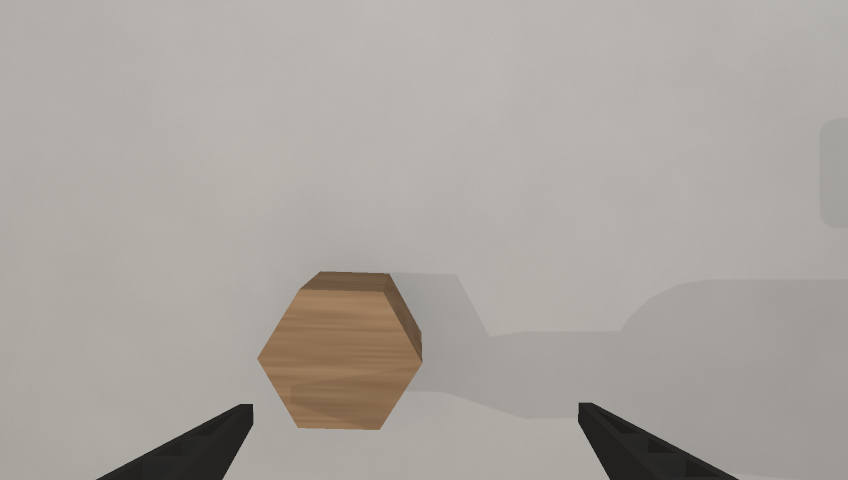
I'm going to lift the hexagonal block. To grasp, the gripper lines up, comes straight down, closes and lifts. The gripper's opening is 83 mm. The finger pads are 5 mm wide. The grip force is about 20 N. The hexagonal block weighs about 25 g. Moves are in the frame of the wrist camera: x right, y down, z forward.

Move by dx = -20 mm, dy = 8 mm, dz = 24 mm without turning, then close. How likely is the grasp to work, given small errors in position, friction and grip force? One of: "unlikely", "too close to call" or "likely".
too close to call
